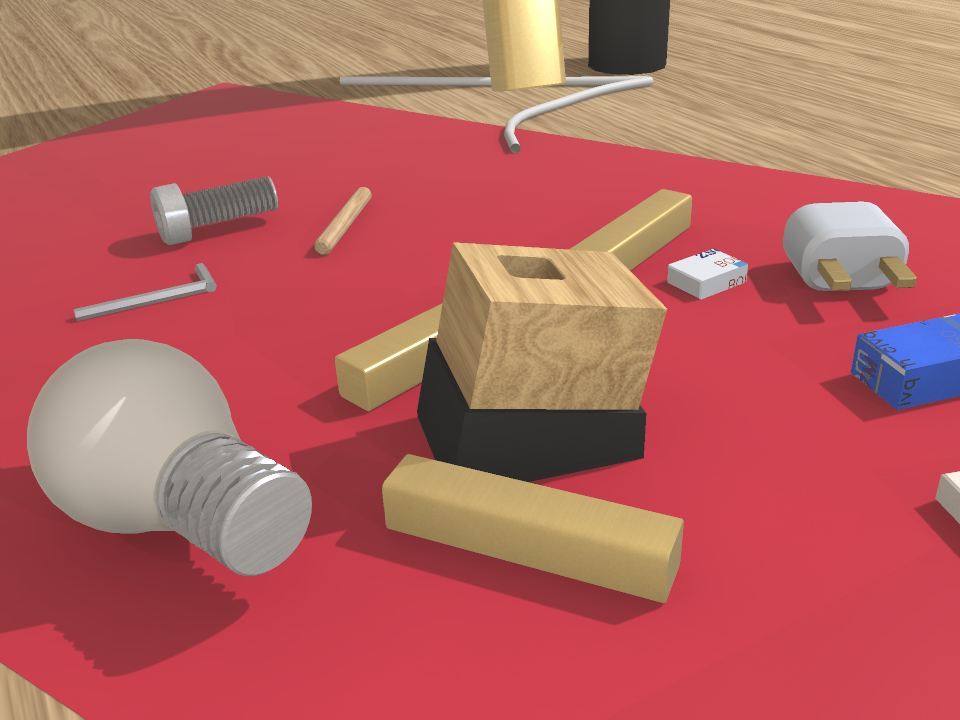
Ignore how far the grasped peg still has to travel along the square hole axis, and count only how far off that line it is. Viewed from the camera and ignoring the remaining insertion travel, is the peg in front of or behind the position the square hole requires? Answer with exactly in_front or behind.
in_front
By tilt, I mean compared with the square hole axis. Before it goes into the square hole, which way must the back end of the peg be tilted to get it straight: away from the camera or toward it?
The back end must be tilted 9° toward the camera.
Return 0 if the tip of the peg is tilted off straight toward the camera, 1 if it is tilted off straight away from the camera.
0
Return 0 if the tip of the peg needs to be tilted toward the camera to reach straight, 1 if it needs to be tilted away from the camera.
1
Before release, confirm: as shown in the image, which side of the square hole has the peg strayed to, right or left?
Left
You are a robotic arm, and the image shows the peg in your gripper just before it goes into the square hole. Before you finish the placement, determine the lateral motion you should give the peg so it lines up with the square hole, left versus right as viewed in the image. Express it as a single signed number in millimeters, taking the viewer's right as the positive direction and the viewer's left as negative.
+9.7 mm
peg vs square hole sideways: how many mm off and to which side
9.7 mm, left
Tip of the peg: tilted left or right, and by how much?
Right by 17°
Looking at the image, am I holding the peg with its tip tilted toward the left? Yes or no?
No
